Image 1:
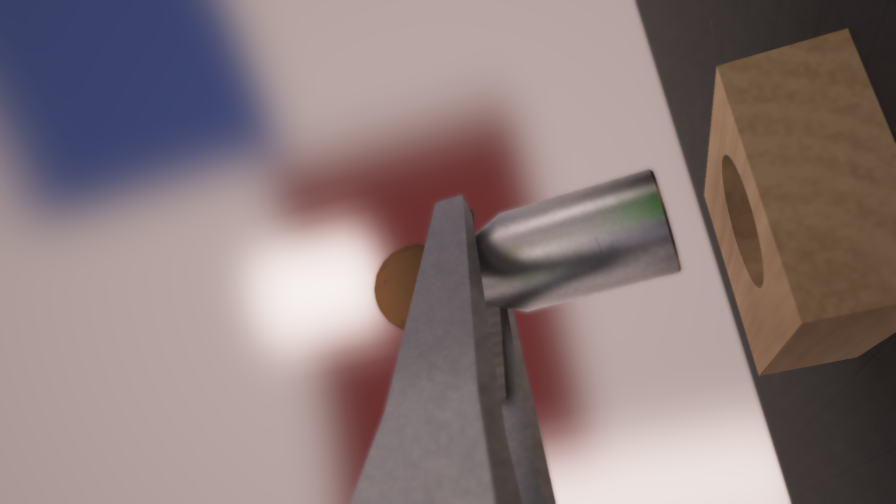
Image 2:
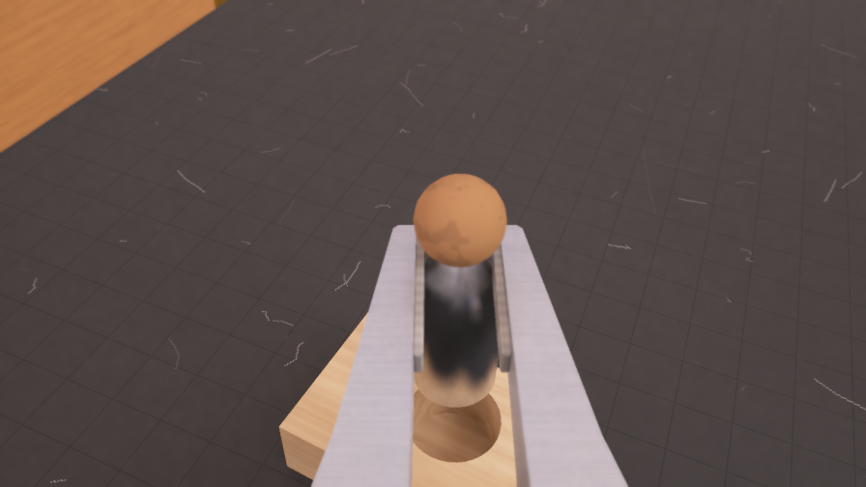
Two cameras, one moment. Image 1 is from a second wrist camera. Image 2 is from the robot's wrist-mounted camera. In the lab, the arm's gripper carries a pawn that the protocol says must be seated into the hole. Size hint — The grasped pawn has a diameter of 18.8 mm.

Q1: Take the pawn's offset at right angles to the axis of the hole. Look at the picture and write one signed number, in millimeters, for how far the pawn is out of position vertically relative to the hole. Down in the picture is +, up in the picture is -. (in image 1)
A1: -3.1 mm

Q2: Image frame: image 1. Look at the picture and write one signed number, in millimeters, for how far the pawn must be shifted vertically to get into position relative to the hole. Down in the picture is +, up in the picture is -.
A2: +3.1 mm

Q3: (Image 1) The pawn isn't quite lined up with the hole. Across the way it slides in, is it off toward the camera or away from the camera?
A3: away

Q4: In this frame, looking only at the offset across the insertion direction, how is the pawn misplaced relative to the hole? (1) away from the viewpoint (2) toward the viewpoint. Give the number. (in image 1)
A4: 1

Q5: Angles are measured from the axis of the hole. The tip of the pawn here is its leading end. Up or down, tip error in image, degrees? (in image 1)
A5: Up 2°

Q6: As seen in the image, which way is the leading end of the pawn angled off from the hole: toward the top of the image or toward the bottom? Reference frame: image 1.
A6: top

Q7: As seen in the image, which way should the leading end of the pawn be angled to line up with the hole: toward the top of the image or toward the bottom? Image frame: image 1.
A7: bottom

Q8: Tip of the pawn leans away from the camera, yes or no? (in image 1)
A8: No

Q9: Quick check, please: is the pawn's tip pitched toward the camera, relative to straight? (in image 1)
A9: Yes

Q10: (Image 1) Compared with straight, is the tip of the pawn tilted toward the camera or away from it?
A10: The tip is tilted 2° toward the camera.
